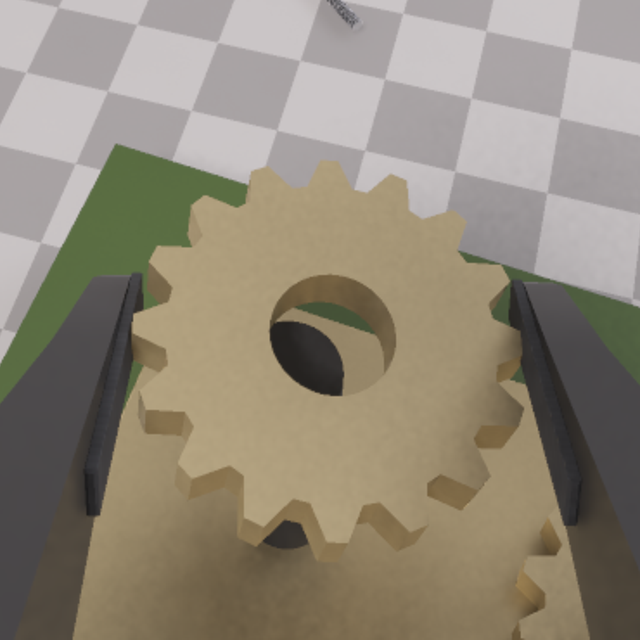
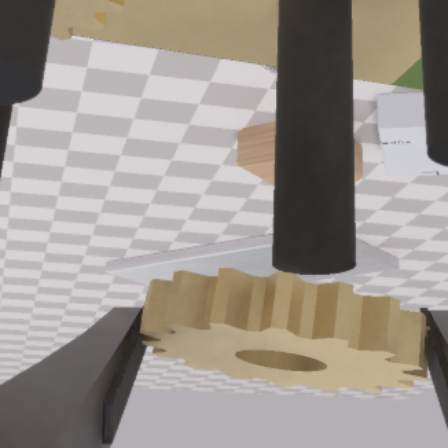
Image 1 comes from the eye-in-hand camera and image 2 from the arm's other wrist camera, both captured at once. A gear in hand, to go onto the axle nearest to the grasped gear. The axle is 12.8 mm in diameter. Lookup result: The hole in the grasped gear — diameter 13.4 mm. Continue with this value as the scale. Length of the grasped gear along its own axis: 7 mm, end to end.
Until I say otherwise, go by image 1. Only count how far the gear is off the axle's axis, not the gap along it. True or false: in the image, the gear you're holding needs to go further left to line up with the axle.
True
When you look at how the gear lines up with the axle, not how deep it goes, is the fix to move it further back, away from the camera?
Yes
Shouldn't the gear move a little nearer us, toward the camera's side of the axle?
No
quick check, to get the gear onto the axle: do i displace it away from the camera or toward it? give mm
away from the camera, 1.2 mm
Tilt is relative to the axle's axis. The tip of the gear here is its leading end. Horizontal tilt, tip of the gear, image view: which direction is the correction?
Right
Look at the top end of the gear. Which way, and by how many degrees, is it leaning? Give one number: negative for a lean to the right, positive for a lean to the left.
-7°
